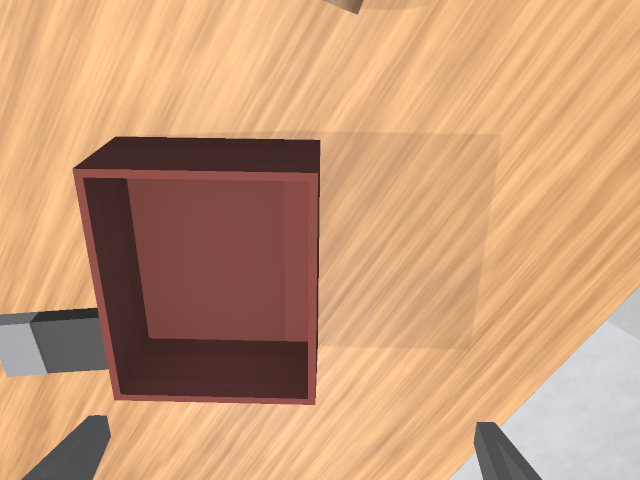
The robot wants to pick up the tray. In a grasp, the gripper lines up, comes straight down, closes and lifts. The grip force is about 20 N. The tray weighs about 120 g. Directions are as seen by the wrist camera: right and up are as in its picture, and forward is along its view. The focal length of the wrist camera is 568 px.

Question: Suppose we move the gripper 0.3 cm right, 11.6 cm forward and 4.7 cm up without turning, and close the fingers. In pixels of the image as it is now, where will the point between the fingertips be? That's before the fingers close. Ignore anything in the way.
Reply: [309, 250]

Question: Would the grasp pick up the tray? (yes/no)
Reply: yes

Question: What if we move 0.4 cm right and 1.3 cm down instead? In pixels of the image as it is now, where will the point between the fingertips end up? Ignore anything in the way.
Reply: [306, 476]

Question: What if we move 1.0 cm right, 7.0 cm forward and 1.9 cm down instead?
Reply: [324, 418]

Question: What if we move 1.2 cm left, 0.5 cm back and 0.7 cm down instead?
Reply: [246, 462]

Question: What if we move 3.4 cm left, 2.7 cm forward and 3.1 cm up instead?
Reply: [189, 304]

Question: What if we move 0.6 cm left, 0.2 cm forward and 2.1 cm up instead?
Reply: [271, 352]

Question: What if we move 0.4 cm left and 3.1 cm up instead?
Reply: [278, 314]
